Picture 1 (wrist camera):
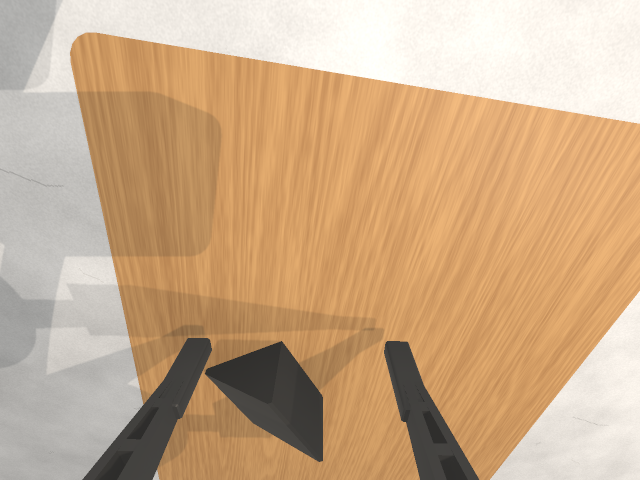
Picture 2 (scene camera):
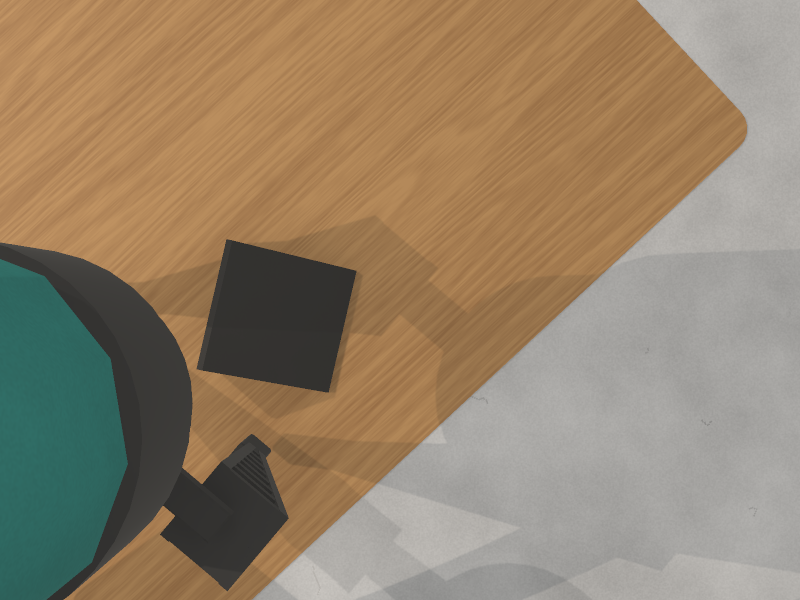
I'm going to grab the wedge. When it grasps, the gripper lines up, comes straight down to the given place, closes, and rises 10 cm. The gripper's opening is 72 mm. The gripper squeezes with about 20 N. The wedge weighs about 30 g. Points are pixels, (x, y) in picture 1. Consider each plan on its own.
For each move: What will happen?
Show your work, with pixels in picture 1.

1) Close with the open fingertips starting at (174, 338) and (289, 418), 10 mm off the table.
Way in: a finger hits the wedge at (298, 448).
Answer: A finger hits the wedge on the way in.

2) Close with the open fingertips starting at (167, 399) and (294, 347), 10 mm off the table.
Way in: clear.
The fingers overlap it by 13 mm from their tips.
They meet a corner or a slope.
That's too steep for friction to hold.
Answer: It slips out as the fingers close.
